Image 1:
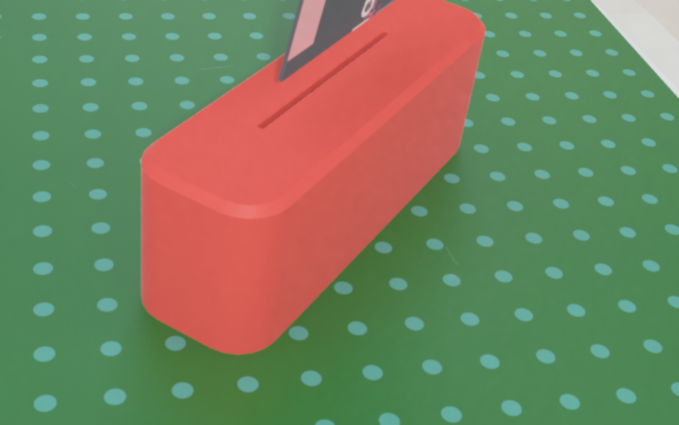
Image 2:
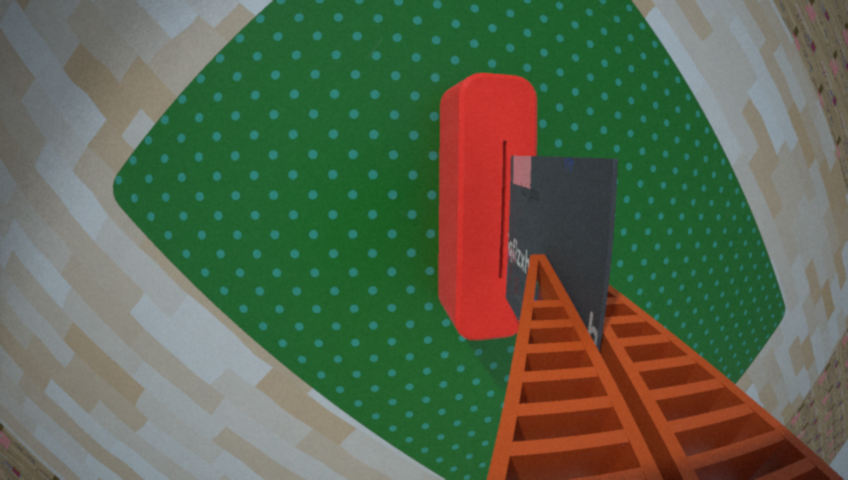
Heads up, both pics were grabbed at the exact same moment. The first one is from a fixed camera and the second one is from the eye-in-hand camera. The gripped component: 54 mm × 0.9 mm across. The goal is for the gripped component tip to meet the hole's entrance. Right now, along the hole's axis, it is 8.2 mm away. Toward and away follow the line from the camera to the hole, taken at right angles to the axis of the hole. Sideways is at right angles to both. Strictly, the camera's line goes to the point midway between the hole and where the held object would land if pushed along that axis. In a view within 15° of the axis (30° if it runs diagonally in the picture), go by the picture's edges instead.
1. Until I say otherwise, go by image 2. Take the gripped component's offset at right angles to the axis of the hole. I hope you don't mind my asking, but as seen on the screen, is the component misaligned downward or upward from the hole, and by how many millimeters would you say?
Downward, 5.1 mm
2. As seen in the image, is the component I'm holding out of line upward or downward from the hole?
downward
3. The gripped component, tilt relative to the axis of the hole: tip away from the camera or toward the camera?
Away
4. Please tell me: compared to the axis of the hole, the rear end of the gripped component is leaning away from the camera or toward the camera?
Toward
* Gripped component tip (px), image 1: (346, 33)
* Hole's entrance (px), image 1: (328, 75)
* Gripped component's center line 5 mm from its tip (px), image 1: (352, 14)
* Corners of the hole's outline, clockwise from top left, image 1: (259, 123), (382, 31), (387, 33), (265, 126)
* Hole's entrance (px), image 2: (503, 211)
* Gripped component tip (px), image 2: (509, 228)
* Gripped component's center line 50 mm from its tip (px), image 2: (548, 262)
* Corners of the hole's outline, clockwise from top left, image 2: (503, 142), (506, 142), (502, 276), (499, 276)
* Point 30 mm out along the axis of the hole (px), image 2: (535, 224)
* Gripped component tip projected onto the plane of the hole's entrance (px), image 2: (502, 224)
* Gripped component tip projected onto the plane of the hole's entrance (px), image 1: (342, 66)
